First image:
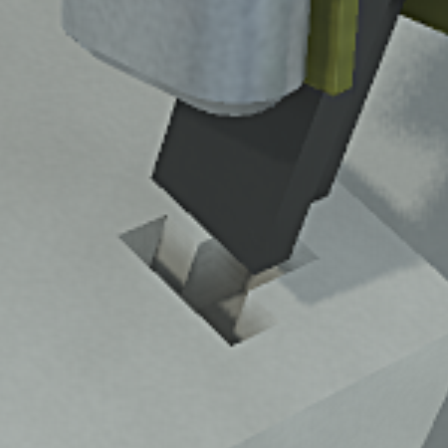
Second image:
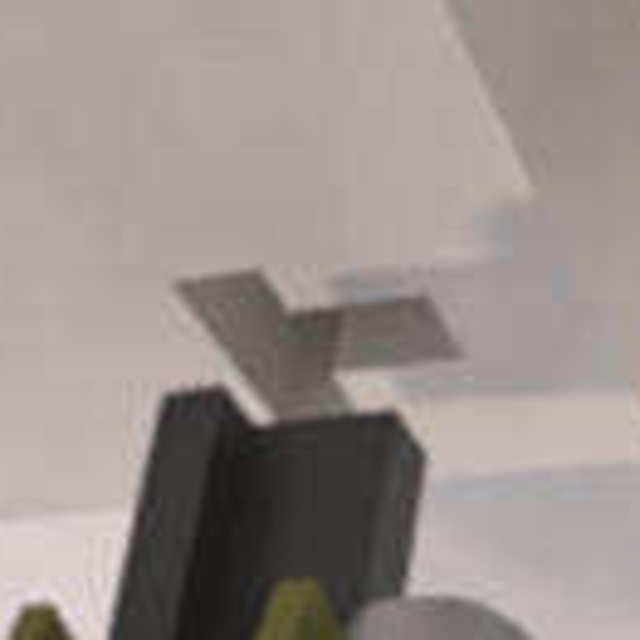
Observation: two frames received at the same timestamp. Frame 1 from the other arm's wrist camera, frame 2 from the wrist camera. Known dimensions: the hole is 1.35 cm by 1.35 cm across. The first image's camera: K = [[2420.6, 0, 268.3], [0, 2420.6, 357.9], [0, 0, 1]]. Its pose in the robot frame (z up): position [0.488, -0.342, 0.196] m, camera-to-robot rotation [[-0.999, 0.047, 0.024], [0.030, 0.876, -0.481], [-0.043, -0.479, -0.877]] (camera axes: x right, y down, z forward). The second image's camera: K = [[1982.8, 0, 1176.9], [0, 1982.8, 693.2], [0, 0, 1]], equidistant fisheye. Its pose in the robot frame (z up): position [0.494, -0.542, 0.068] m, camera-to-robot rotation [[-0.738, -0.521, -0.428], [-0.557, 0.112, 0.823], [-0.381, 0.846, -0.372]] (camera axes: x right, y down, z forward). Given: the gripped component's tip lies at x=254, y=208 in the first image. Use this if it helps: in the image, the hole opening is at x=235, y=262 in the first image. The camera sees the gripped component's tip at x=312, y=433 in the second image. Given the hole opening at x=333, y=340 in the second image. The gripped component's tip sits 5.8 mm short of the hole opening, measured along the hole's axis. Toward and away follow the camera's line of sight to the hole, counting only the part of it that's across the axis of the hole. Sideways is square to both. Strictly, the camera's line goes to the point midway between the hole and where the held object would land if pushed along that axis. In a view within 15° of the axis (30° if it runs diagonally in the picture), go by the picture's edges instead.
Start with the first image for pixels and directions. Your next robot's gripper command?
It's lined up and straight, so slide it straight in.
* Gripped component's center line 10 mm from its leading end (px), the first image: x=290, y=110
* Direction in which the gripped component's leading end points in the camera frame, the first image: [-0.27, 0.69, 0.67]
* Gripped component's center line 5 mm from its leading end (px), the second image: x=296, y=517
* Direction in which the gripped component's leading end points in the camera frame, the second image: [-0.04, -0.91, 0.42]
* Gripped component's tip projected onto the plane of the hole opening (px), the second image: x=332, y=340
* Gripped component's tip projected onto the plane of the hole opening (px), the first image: x=234, y=262
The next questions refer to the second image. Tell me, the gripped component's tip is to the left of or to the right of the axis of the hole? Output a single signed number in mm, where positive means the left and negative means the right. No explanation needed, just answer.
0
